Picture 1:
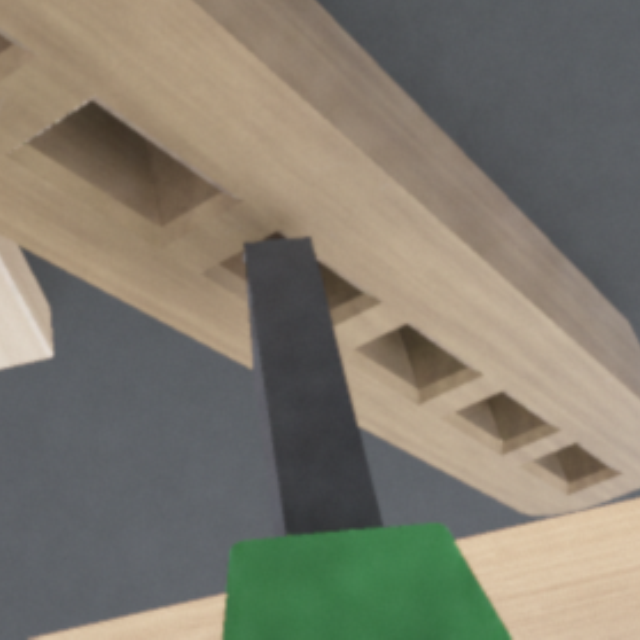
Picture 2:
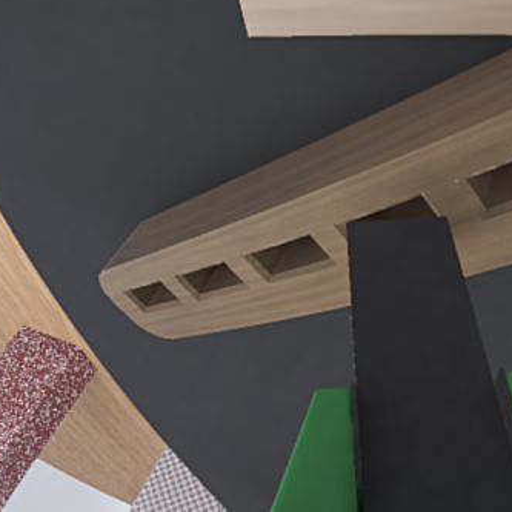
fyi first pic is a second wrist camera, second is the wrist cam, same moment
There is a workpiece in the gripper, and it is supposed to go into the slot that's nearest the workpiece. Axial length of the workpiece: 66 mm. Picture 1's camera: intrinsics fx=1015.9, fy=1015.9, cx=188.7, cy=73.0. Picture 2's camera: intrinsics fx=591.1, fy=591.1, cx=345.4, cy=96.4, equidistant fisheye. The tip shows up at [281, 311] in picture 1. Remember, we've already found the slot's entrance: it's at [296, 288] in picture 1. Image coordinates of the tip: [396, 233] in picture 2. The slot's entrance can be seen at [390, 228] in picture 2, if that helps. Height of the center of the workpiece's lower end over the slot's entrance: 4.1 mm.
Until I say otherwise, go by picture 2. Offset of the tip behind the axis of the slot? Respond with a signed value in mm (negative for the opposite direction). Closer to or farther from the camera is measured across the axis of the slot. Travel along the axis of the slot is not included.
-3.3

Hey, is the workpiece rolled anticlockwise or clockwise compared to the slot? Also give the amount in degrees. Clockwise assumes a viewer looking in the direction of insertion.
clockwise, 34.1°

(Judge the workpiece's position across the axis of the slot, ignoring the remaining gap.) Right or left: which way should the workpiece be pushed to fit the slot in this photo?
It should be pushed to the left.

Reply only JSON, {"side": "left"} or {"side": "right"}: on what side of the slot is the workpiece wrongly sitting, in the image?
{"side": "right"}

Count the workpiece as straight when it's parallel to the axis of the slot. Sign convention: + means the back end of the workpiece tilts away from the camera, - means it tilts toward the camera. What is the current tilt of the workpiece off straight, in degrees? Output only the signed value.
-10.8

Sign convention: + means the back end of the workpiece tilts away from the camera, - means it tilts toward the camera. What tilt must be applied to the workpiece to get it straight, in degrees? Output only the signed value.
+10.8
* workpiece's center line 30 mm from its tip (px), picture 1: [320, 525]
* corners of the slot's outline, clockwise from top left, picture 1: [217, 272], [277, 239], [368, 303], [312, 331]
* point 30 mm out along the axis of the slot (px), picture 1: [363, 541]
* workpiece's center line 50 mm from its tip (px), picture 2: [431, 445]
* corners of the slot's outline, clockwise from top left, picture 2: [341, 227], [420, 199], [442, 228], [363, 252]
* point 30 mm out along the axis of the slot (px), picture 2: [347, 338]
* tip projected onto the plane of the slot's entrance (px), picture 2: [401, 220]
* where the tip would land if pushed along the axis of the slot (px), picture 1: [273, 281]

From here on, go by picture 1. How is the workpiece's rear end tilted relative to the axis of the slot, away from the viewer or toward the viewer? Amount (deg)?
toward, 21.1°

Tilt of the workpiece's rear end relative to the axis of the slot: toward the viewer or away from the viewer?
toward
